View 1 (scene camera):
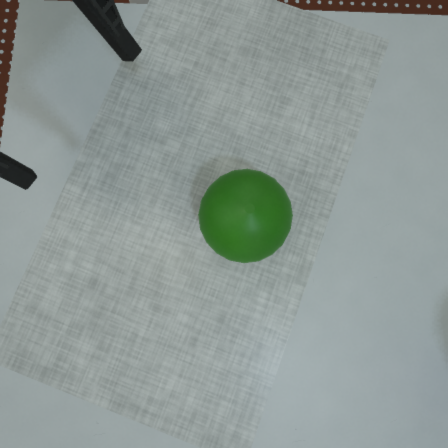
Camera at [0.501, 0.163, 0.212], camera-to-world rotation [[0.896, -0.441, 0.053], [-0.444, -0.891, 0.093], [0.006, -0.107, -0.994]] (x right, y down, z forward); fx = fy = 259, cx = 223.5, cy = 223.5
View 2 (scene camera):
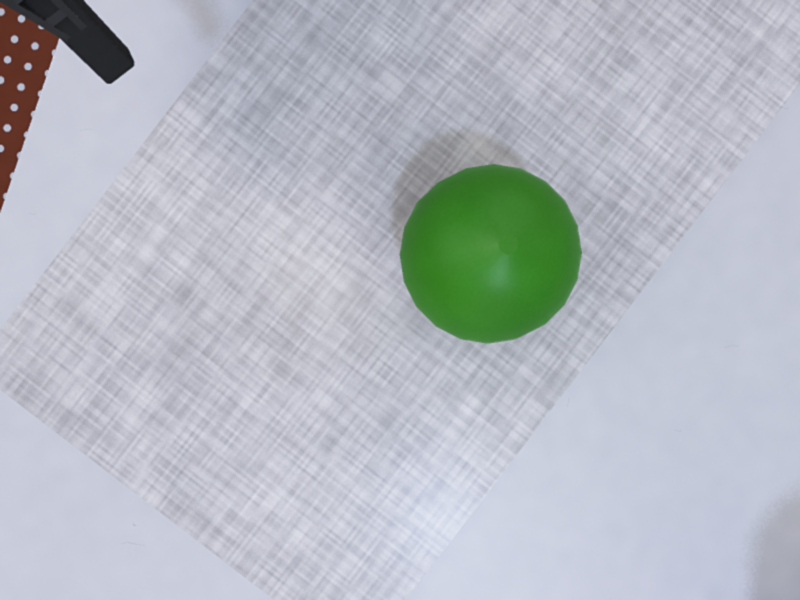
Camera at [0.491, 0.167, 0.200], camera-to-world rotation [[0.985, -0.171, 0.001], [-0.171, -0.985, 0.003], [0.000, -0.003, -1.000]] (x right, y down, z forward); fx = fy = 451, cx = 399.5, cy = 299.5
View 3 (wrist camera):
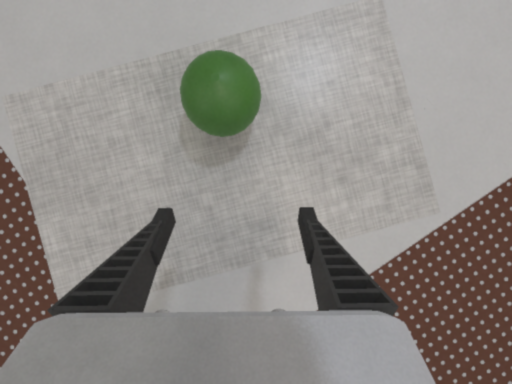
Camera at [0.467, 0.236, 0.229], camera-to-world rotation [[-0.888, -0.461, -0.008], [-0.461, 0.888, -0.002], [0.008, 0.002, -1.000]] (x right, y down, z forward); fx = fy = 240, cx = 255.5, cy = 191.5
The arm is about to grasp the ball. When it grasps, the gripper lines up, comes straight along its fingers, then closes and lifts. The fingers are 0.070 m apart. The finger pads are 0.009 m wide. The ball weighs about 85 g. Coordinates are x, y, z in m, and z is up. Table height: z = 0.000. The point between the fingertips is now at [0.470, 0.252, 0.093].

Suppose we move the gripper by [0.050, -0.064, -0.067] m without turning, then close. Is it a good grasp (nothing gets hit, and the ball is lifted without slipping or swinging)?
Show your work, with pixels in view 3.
Open fingertips: [183, 112] and [266, 112]
Their height above the table: 0.026 m
Way in: clear.
The fingers overlap it by 0.030 m from their tips.
Width at the pads: 0.061 m
Once gripped, the pads press on it about 10° from head-on.
Weight: about 85 g
Center of mass: [221, 96]
The pads can hold that.
Answer: Yes.

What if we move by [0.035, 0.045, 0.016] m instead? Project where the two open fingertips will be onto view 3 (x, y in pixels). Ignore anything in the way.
[59, 266] and [201, 265]

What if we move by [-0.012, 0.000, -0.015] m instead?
[199, 221] and [310, 220]

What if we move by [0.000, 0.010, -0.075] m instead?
[197, 216] and [277, 216]

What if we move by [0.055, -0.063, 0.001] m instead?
[138, 70] and [263, 70]

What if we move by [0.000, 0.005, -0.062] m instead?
[196, 213] and [281, 212]

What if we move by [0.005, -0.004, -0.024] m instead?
[183, 202] and [288, 202]

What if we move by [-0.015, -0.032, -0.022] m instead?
[229, 179] and [335, 178]
